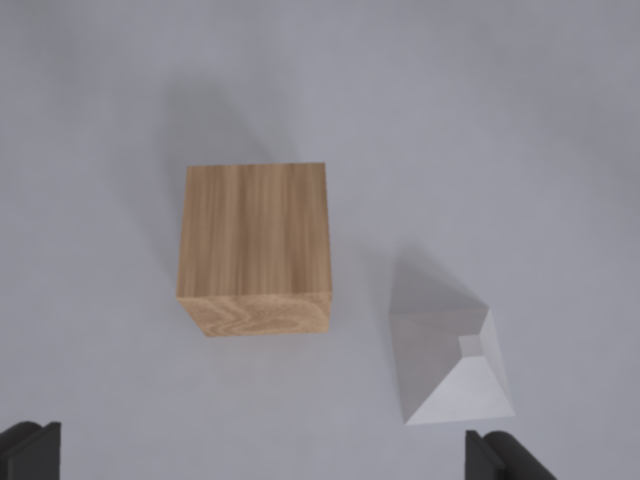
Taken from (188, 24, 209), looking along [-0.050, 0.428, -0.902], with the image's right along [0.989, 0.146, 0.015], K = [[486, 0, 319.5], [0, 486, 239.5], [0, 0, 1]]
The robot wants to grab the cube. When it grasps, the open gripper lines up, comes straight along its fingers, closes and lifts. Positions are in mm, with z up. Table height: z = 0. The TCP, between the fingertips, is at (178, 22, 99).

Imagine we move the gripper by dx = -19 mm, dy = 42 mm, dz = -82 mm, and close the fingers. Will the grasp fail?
Yes
